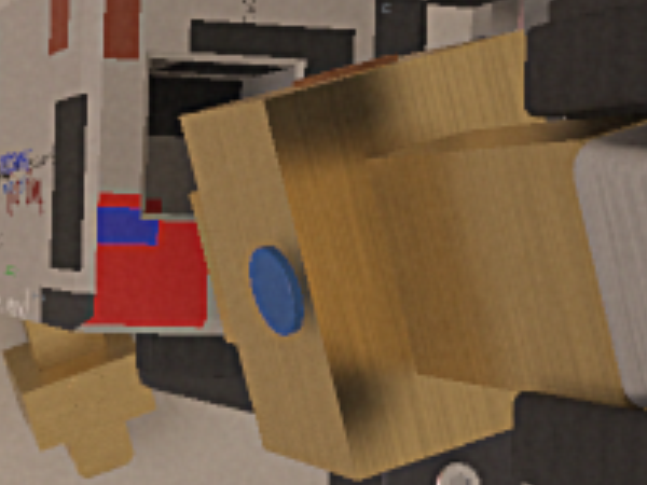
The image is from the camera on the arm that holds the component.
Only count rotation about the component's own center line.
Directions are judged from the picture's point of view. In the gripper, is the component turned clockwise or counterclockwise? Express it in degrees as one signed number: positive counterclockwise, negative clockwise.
17.1
